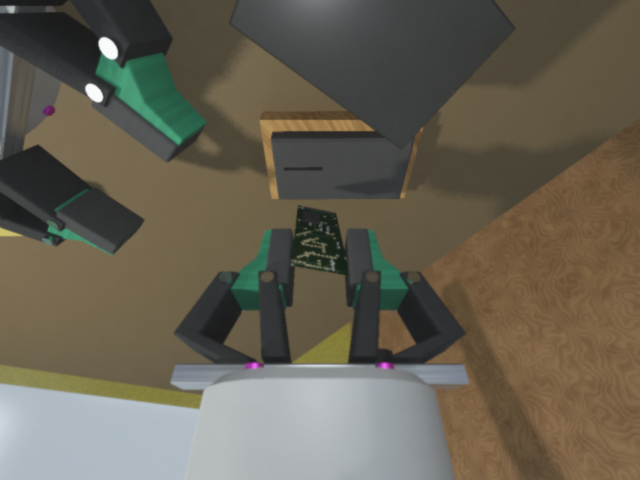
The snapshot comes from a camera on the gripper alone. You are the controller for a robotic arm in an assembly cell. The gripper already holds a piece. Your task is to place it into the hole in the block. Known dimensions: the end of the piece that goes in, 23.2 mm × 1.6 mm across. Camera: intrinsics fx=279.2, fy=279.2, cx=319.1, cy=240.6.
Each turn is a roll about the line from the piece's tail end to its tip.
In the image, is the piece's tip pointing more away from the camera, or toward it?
away

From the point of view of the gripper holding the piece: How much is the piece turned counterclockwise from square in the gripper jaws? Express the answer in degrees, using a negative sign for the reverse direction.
-13
